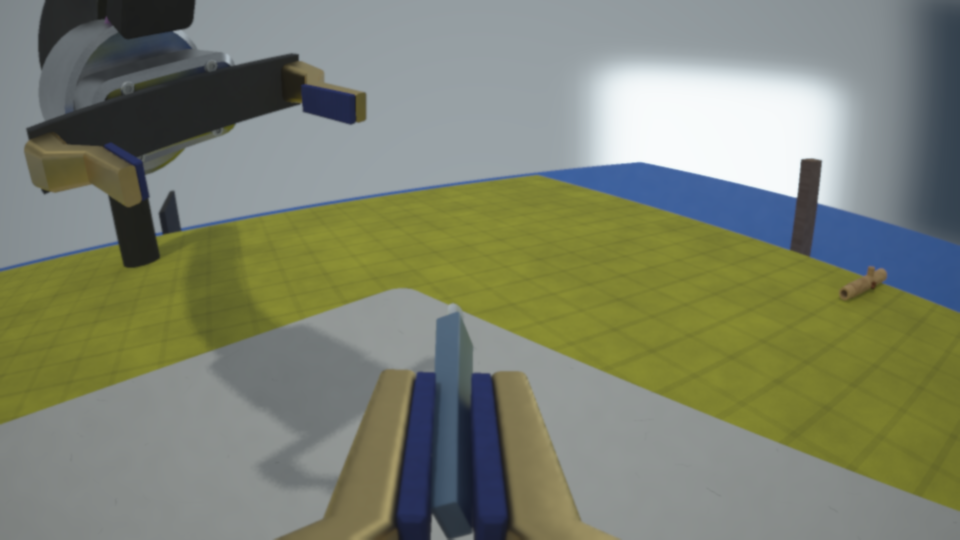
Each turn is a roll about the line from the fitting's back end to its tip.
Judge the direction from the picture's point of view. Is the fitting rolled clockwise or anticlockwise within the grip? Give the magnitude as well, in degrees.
Anticlockwise, 21.9 degrees

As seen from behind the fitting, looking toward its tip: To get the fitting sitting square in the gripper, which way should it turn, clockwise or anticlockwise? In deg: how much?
Clockwise, 21.9 degrees

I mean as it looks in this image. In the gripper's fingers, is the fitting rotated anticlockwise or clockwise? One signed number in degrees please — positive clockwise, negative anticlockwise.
-21.9

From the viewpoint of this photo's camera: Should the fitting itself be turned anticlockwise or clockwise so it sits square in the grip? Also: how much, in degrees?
Clockwise, 21.9 degrees
